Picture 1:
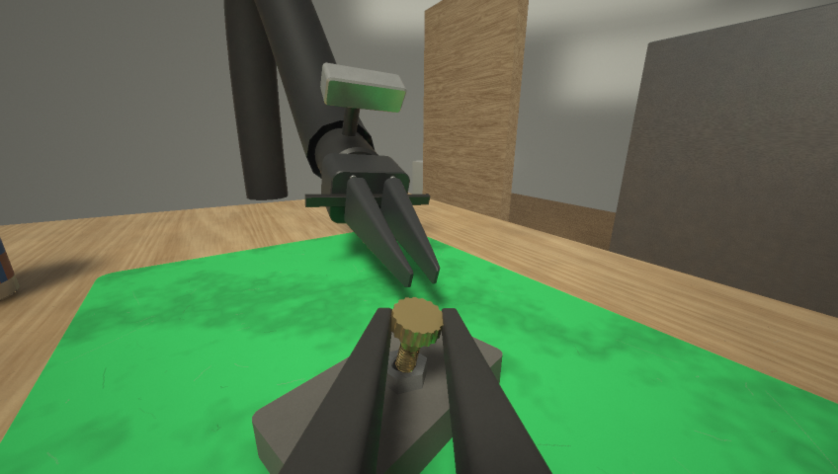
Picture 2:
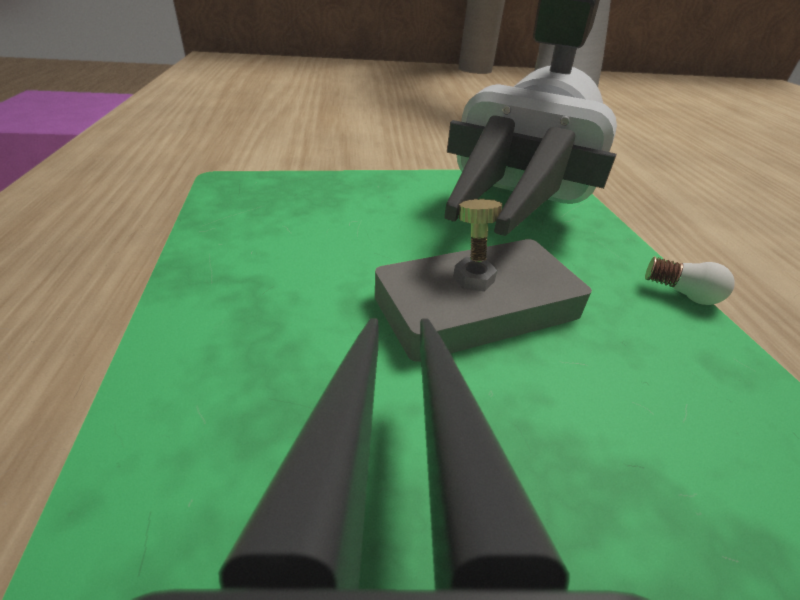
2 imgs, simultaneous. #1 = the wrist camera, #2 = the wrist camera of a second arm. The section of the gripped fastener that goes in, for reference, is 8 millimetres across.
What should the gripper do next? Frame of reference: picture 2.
Swing the gripped fastener's rear end 8.9° right and 12.1° toward the camera, pivoting on its tip. Shift the gripped fastener 4.3 mm toward the camera. Then slide it straight in.
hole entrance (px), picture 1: (404, 362)
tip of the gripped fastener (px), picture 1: (405, 365)
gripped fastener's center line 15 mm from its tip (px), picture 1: (412, 337)
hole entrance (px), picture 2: (476, 267)
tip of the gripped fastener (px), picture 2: (478, 259)
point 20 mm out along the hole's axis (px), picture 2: (483, 231)
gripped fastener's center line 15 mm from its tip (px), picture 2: (479, 228)
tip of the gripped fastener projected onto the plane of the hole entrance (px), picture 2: (477, 263)
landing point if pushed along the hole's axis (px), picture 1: (405, 369)

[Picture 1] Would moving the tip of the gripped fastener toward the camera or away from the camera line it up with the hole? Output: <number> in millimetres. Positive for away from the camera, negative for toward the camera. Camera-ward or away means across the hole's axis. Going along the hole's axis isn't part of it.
+4.3

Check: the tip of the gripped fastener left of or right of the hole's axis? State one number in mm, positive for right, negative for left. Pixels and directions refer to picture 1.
+0.5
